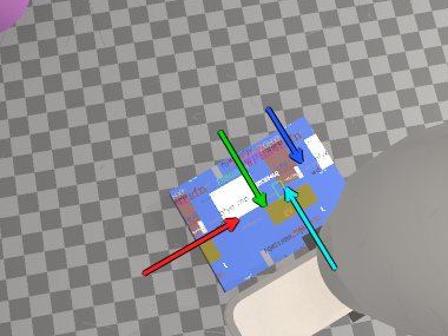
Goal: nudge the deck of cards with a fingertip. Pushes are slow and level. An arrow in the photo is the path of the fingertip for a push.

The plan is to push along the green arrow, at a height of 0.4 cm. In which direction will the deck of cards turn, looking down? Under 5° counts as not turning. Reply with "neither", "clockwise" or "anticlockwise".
neither
